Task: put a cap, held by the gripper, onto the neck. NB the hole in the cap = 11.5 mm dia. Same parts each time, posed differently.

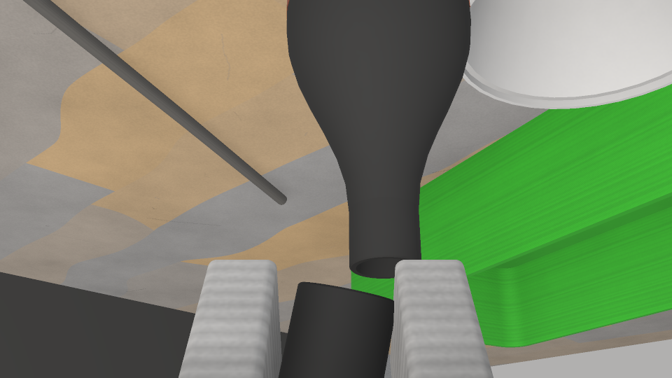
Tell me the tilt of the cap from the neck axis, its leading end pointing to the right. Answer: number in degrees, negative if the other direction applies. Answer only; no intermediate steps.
11.9
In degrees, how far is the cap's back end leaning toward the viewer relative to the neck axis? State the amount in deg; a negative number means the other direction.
-11.3
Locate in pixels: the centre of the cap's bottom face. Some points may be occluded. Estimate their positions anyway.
[347, 292]
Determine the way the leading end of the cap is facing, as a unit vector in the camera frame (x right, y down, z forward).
[0.20, -0.96, 0.22]

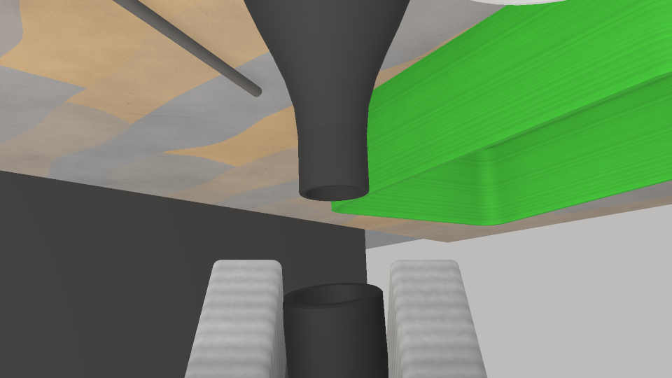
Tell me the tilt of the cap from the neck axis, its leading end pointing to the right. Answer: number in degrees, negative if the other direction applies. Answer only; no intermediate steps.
-3.1
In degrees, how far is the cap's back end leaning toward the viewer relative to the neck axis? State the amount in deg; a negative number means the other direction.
-18.1
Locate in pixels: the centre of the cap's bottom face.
[331, 293]
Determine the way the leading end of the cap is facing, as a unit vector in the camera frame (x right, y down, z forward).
[-0.08, -0.99, -0.07]

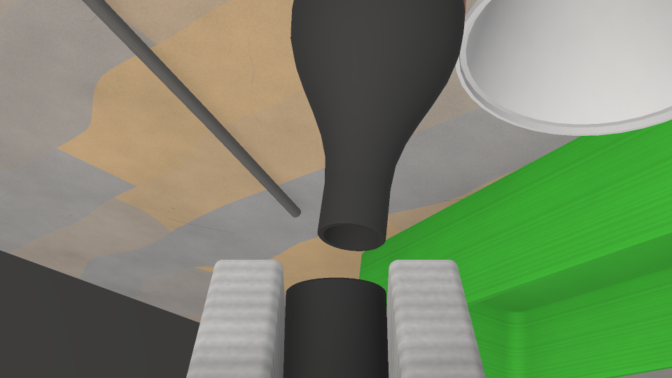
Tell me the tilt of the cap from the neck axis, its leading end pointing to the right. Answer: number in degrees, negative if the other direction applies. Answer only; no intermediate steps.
-7.0
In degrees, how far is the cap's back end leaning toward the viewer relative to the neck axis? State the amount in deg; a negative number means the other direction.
-3.3
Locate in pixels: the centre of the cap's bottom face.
[336, 291]
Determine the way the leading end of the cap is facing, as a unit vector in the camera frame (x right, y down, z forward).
[0.00, -0.91, 0.42]

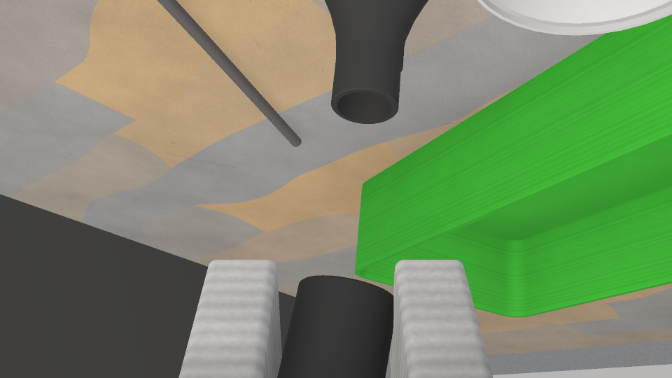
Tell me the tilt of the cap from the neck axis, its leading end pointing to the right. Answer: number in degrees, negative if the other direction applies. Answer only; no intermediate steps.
5.9
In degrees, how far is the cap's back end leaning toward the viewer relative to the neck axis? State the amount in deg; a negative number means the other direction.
-0.1
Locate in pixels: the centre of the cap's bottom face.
[348, 292]
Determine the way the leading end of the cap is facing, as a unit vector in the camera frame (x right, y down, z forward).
[0.20, -0.89, 0.41]

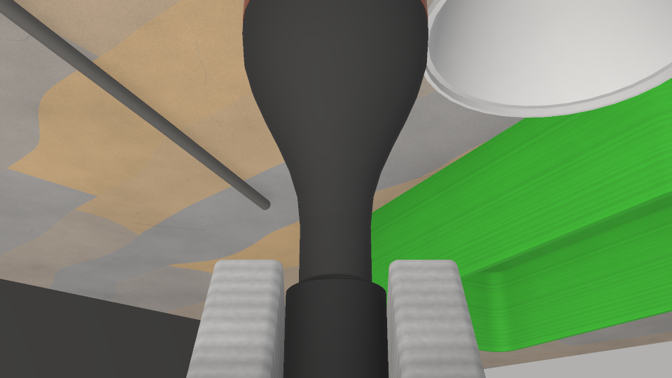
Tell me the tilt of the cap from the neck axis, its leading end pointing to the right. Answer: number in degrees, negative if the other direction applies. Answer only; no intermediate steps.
0.0
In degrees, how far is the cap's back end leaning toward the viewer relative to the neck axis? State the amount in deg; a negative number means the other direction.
0.0
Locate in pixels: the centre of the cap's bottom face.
[336, 291]
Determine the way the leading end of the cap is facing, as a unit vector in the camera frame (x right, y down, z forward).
[0.00, -0.91, 0.42]

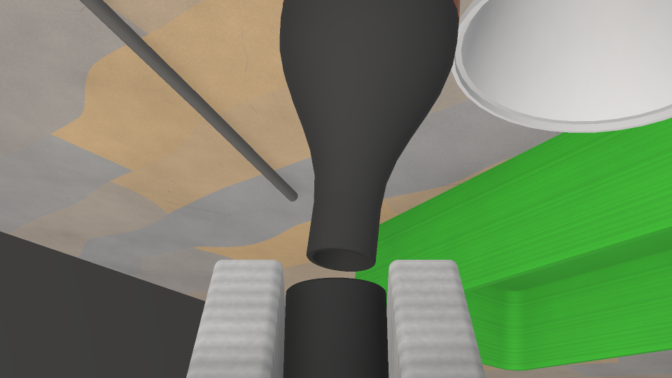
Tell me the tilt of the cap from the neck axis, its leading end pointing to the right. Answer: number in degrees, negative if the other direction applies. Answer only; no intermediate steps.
-6.8
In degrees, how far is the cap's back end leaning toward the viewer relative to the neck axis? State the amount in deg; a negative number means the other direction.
-0.4
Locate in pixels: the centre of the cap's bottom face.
[336, 291]
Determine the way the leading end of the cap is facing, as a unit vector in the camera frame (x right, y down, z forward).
[0.00, -0.91, 0.42]
